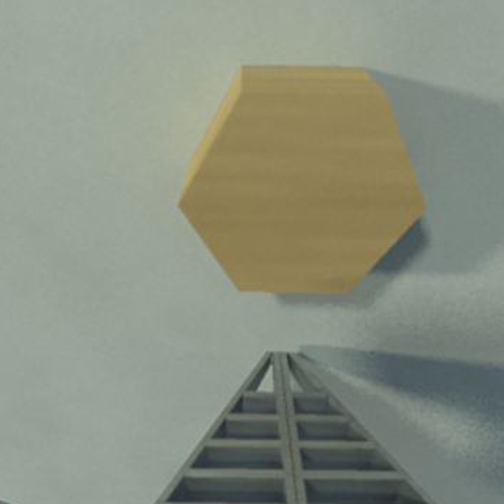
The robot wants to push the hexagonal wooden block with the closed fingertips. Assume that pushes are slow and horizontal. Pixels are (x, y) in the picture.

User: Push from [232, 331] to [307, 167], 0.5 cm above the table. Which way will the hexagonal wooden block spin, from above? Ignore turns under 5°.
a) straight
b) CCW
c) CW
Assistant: a
